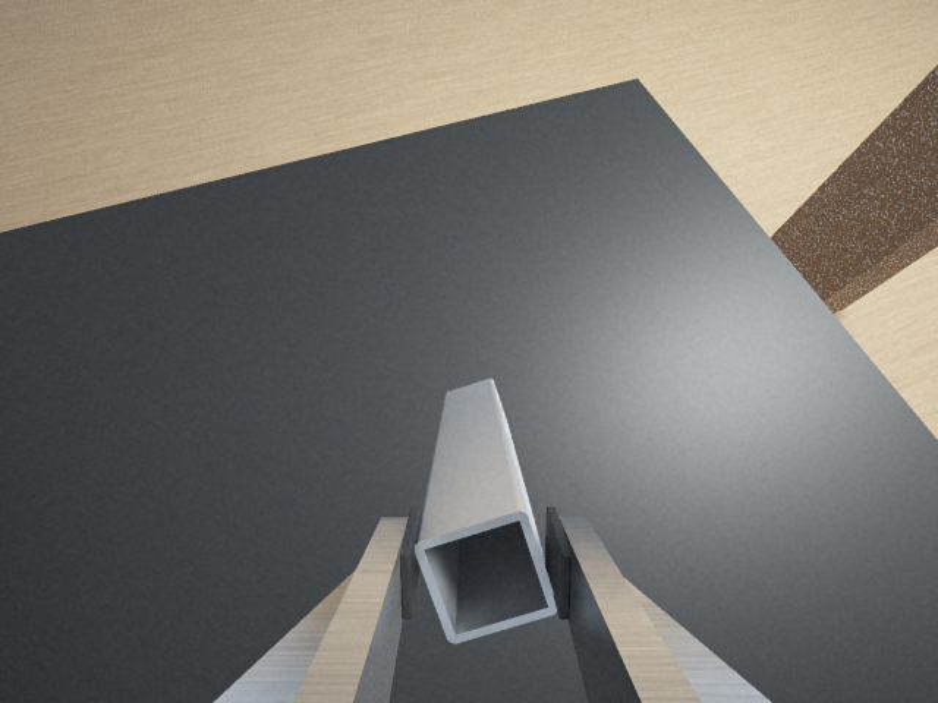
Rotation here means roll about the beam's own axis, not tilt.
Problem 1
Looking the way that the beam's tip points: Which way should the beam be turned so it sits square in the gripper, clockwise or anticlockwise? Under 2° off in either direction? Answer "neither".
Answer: Clockwise
